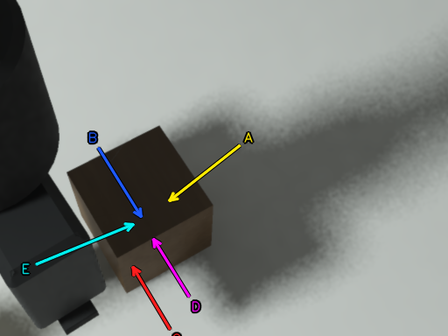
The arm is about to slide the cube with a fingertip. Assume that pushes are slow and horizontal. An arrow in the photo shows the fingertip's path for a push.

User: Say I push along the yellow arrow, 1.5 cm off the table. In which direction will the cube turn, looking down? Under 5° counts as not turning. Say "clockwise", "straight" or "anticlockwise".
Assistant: straight
